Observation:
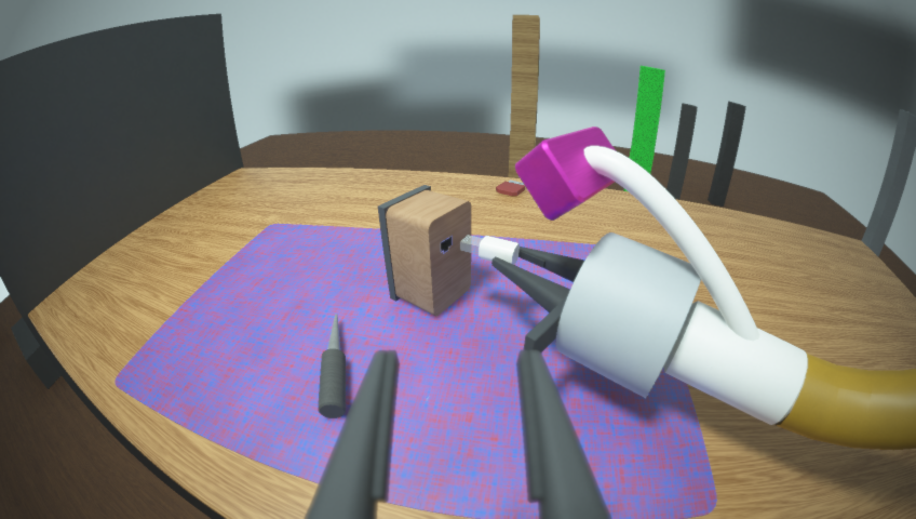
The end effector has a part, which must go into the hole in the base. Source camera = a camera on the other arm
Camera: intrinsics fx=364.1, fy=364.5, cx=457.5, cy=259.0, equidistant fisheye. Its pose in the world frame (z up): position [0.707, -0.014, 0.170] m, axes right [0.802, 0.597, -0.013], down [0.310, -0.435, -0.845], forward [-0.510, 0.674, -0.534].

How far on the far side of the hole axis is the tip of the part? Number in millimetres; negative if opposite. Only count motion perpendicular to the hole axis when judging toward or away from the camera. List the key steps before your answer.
Tip at (463, 242), hole at (446, 244)
Gap along the axis ≈ 10.2 mm
Pushed straight in, it lands at (452, 238)
Its miss has a component of 3.8 px to the far side
Scale that way ≈ 0.76 px/mm
Offset = 3.8 / 0.76 = 5.0 mm
Final answer: 5.0

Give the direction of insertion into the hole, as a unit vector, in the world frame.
[-1.00, 0.00, 0.00]

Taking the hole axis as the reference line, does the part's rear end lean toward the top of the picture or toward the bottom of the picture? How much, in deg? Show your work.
Tip at (463, 242)
30 mm back along its center line: (503, 252)
If it were straight, that would be at (500, 255)
The difference has a component of 4.1 px toward the top of the picture
At about 1.49 px/mm, that's 4.1 / 1.49 = 2.8 mm
Its rear end leans asin(2.8 / 30) = 5° that way, so its tip points toward the bottom of the picture
Final answer: up, 5 degrees

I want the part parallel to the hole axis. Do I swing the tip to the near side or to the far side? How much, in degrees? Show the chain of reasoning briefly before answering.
If it were straight, the part would be seen about 59° from end-on
It's seen about 67° from end-on
Its rear end leans 67 - 59 = 8° to the far side, so its tip points to the near side
Final answer: far side, 8 degrees

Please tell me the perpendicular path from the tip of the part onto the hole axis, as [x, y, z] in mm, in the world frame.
[0.0, -7.2, -1.5]

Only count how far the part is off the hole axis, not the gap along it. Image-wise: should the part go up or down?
Down

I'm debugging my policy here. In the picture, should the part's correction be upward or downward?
Downward
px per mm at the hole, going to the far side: 0.8
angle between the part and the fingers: 16 degrees
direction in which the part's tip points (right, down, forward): [-0.88, -0.24, 0.40]
